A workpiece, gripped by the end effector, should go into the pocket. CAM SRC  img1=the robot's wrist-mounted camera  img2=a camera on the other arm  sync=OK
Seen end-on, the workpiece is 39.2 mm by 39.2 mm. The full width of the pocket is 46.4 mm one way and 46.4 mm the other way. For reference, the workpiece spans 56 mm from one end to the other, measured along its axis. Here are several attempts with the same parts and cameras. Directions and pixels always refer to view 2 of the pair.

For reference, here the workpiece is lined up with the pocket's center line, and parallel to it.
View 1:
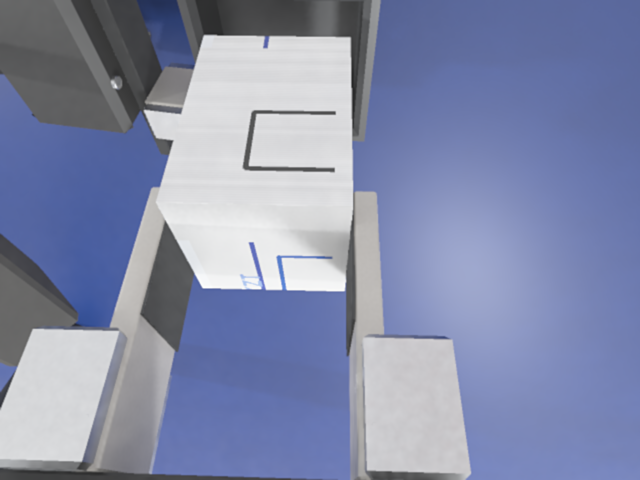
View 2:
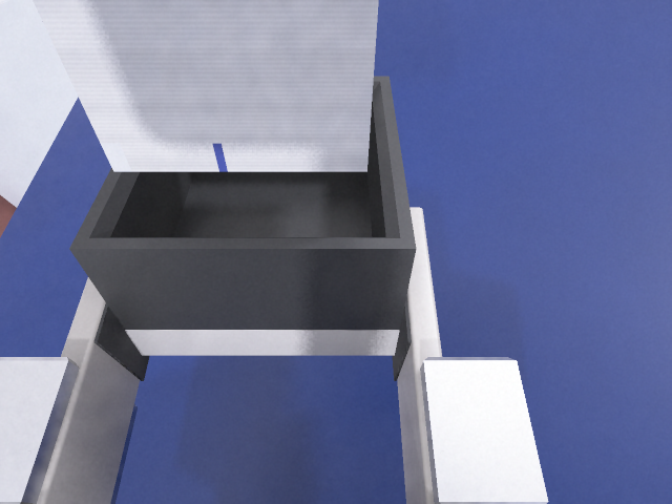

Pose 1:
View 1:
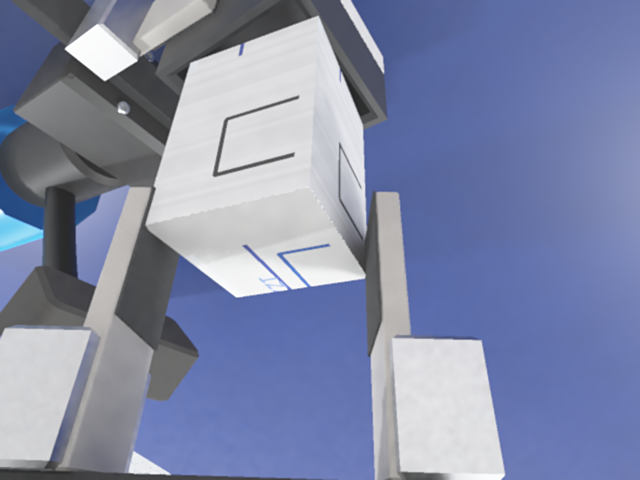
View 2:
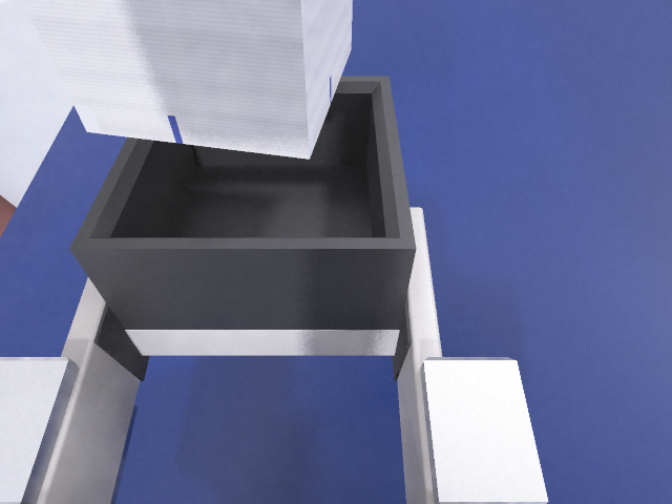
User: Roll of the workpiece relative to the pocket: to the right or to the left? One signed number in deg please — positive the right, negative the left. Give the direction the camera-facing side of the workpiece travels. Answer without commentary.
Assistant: -11
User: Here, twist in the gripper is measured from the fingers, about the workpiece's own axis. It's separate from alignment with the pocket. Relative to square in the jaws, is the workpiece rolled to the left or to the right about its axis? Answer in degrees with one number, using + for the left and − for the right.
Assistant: -21
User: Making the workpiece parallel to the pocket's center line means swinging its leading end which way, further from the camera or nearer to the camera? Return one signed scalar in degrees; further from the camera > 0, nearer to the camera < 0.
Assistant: 0
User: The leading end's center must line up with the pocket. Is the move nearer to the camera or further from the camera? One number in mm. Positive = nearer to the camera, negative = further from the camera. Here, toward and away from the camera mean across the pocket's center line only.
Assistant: +8
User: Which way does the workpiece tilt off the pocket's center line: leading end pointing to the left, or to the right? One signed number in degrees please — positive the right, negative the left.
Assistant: 0
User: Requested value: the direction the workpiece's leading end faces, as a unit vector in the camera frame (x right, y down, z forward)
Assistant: [0.00, 0.66, 0.75]
